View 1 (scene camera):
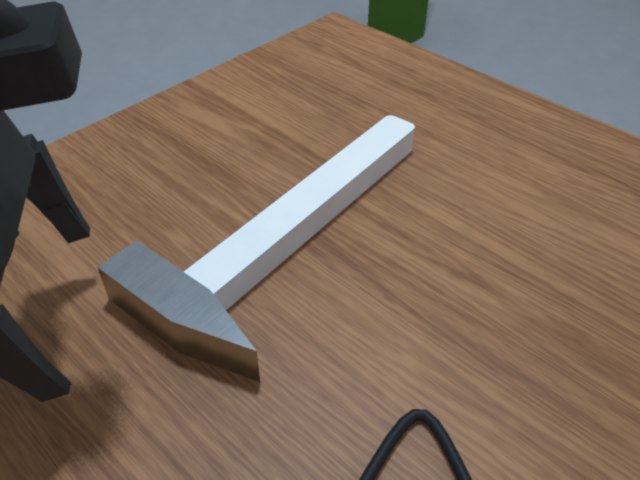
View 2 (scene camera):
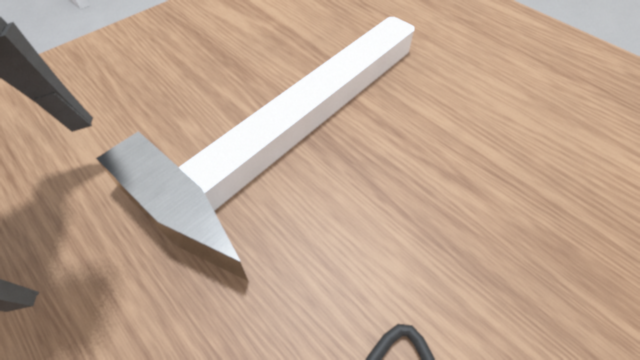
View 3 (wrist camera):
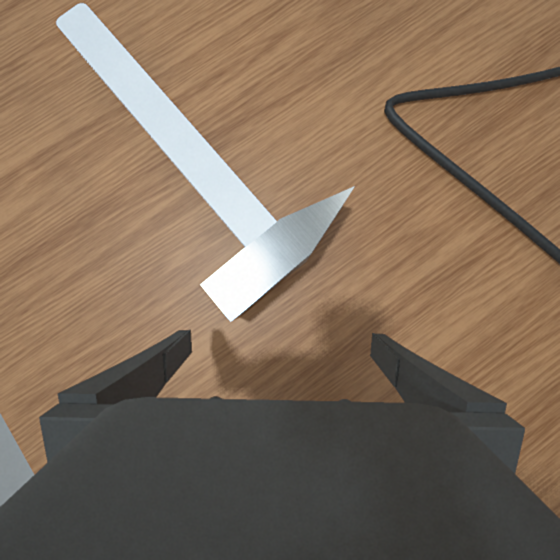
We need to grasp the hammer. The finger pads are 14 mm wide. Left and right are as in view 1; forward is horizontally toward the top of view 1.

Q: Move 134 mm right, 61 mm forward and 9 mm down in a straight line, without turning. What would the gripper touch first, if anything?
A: The hammer
